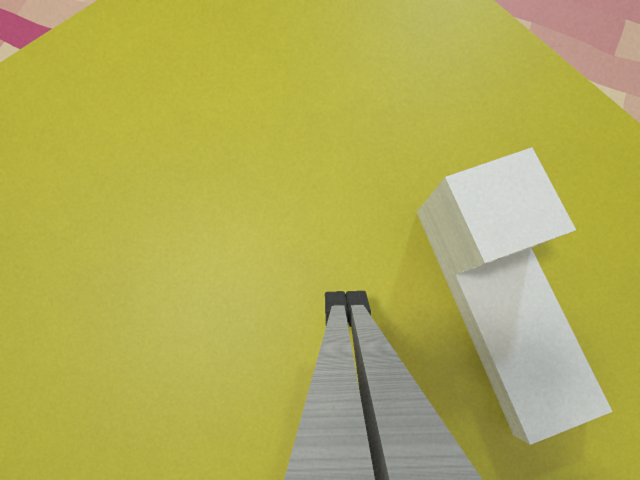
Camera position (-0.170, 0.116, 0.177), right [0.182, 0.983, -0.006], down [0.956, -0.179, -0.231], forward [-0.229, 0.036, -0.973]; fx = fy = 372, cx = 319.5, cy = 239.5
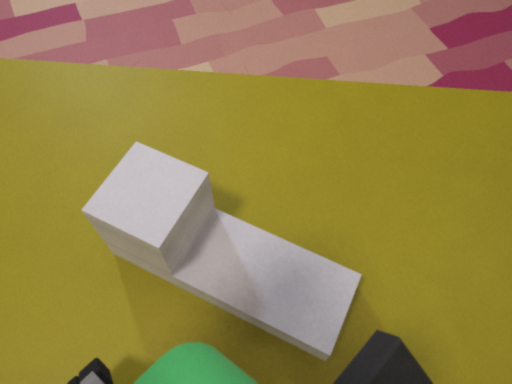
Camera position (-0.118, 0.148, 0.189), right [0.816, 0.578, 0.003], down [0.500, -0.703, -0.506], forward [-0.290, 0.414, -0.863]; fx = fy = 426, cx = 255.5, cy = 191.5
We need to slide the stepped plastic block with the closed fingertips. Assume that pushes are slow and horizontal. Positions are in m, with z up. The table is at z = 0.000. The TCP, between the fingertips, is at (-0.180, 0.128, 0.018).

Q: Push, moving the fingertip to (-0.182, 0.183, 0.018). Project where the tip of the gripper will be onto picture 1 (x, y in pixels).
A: (470, 271)

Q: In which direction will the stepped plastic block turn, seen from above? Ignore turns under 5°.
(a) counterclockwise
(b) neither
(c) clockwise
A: b
